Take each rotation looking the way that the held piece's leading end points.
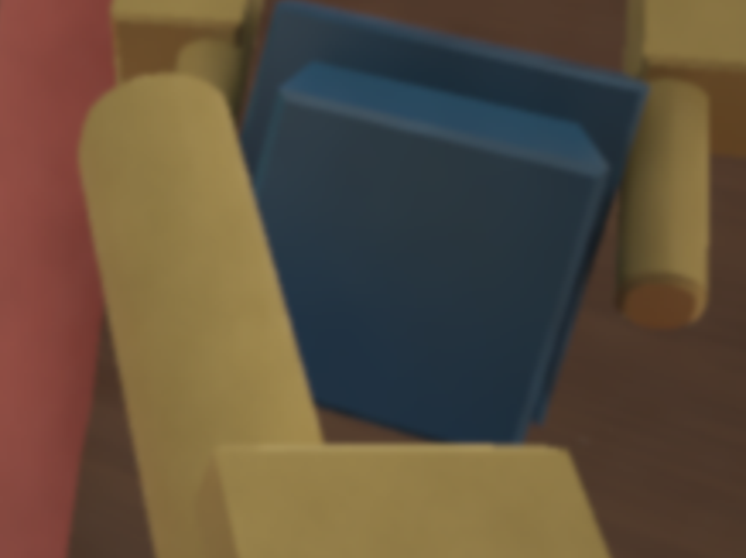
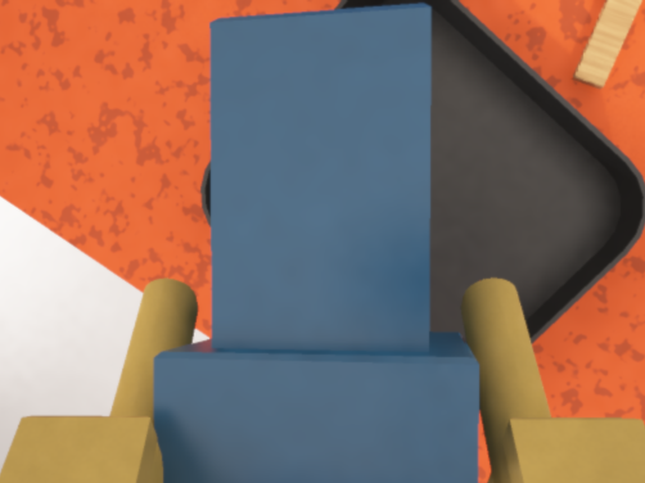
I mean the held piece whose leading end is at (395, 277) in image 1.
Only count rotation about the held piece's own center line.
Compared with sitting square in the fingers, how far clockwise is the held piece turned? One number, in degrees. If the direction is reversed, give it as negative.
-9
